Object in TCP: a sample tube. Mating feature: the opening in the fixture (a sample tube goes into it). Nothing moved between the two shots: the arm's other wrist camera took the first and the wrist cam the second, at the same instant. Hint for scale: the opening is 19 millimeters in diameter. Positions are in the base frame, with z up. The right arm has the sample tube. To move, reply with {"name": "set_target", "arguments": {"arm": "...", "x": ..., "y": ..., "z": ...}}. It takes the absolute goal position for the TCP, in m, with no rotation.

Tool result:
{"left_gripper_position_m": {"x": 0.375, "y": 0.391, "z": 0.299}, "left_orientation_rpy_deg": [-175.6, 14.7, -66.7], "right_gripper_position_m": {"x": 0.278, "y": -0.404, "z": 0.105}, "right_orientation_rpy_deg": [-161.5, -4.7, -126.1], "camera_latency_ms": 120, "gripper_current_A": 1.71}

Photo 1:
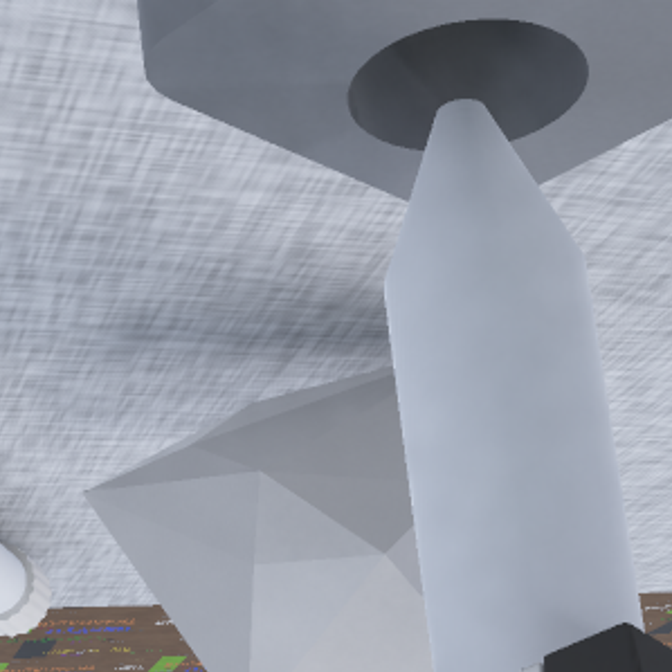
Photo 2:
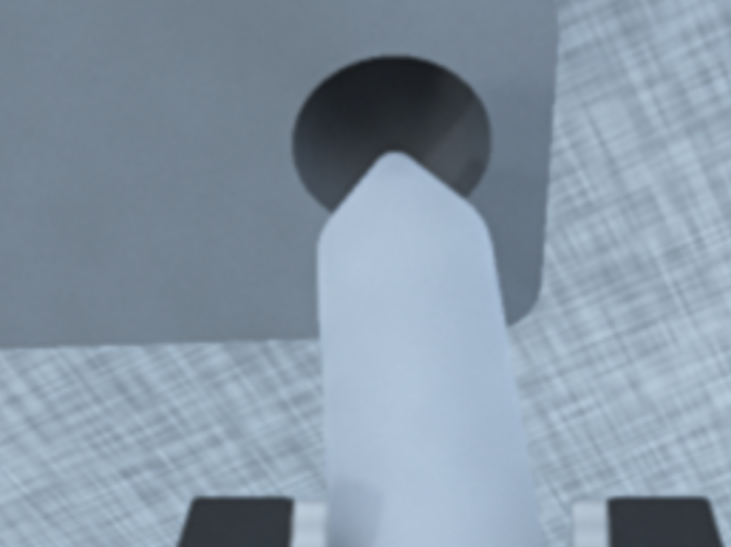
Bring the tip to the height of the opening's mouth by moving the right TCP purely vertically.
{"name": "set_target", "arguments": {"arm": "right", "x": 0.278, "y": -0.404, "z": 0.103}}
